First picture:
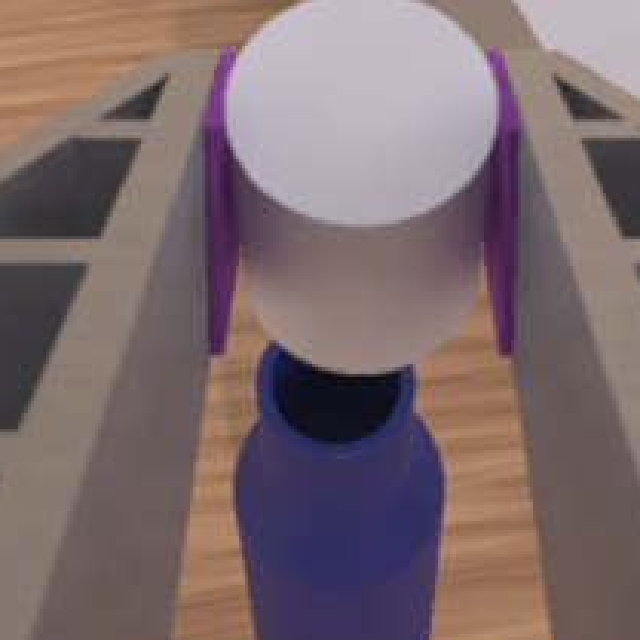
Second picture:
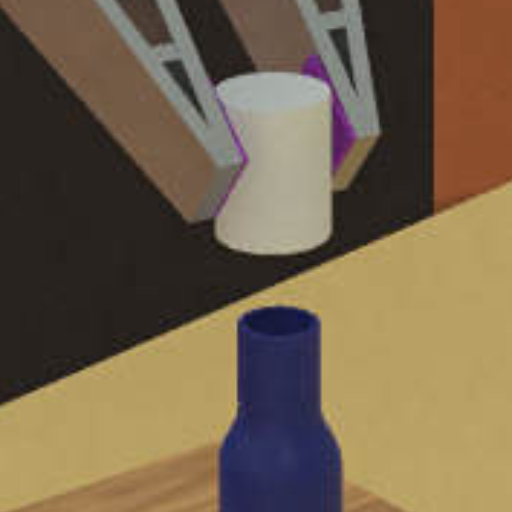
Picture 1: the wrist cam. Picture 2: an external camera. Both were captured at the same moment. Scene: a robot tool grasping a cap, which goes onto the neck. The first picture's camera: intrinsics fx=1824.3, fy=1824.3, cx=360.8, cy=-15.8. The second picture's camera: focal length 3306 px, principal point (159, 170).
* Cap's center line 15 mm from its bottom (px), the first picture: (361, 165)
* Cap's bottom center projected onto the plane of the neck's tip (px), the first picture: (361, 353)
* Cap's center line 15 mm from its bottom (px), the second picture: (272, 142)
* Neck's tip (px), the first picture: (335, 380)
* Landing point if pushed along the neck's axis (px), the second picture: (274, 329)
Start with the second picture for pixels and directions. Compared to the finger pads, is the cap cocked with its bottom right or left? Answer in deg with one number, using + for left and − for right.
0
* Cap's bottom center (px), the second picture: (273, 233)
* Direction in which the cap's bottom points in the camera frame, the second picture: [0.02, 0.93, 0.36]
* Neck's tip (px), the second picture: (278, 321)
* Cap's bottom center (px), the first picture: (361, 264)
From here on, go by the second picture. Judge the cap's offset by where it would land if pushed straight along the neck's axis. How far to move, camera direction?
3 mm away from the camera.
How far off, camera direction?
3 mm too close to the camera.
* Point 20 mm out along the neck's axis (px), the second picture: (277, 202)
